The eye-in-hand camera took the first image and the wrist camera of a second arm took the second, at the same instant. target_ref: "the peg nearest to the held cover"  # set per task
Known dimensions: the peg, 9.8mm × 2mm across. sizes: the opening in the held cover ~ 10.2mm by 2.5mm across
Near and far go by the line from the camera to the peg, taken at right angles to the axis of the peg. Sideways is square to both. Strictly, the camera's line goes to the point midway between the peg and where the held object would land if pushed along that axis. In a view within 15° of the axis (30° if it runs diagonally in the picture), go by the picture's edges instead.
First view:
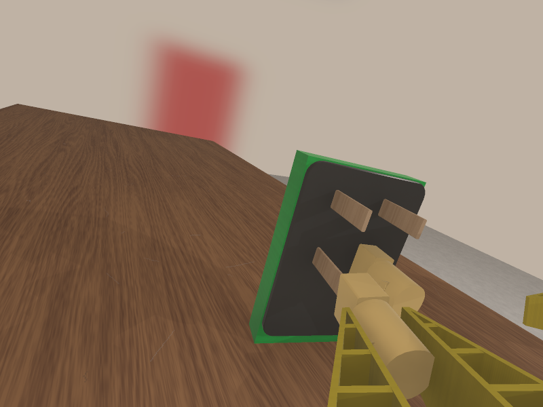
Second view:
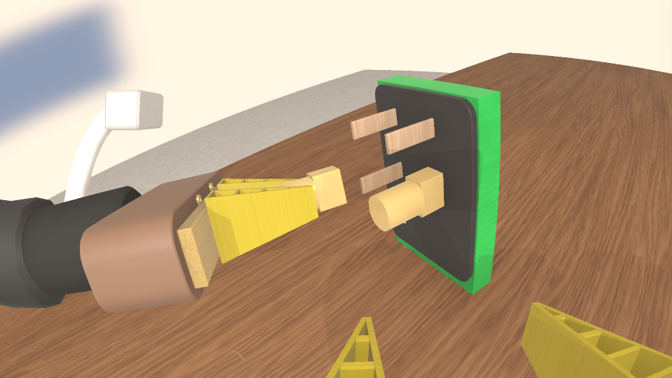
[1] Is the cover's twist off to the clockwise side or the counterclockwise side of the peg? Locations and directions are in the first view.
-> counterclockwise

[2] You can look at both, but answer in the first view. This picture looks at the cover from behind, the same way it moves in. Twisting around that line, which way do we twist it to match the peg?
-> Clockwise.

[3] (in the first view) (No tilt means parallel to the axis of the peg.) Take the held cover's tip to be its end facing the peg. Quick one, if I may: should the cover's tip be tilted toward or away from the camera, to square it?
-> Toward

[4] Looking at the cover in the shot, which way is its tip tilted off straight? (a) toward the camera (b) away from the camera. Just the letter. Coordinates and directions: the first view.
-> b

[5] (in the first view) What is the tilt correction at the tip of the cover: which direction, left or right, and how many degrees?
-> Left, 3°

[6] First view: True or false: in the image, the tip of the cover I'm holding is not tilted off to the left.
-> True

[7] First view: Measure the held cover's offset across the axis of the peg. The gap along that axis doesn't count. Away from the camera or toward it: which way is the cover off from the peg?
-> toward

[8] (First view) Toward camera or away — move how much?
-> 5.7 mm away from the camera.

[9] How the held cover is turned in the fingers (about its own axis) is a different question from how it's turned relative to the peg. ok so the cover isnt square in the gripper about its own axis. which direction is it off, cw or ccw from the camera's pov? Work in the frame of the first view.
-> cw
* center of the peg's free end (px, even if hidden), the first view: (342, 287)
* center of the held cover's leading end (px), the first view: (350, 294)
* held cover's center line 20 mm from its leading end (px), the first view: (376, 330)
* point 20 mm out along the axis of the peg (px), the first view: (368, 319)
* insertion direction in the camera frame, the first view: [-0.27, -0.34, 0.90]
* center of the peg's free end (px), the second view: (361, 186)
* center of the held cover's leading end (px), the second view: (339, 184)
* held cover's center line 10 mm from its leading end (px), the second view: (322, 189)
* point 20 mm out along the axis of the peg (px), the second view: (329, 199)
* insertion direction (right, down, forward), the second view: [0.87, -0.36, 0.35]
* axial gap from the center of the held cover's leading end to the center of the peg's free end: 10.8 mm
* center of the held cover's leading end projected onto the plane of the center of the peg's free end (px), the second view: (356, 177)
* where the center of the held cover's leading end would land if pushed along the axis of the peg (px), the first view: (337, 278)

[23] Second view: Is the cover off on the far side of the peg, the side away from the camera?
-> Yes
